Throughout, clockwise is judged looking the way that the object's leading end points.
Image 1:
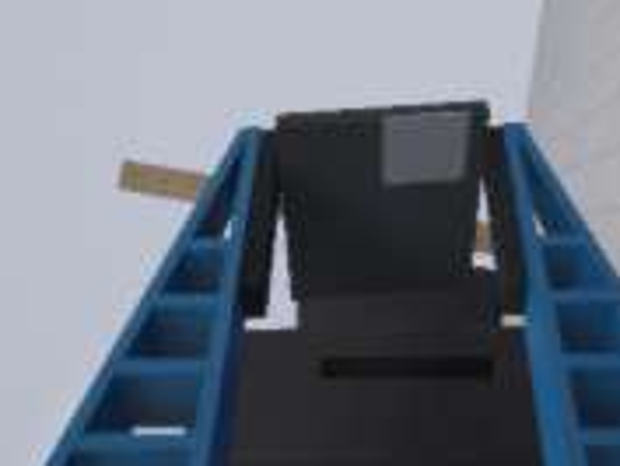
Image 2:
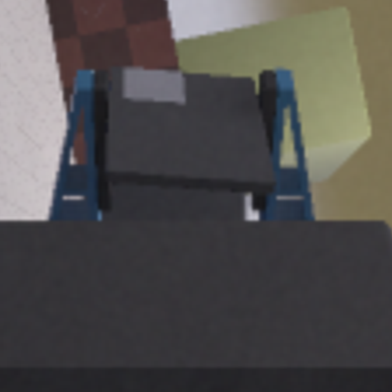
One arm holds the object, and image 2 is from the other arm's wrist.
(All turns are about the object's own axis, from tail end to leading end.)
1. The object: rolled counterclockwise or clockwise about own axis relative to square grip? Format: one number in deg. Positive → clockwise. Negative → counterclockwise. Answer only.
-6
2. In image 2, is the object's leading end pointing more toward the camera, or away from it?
Toward
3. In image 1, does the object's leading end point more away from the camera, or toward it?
Away
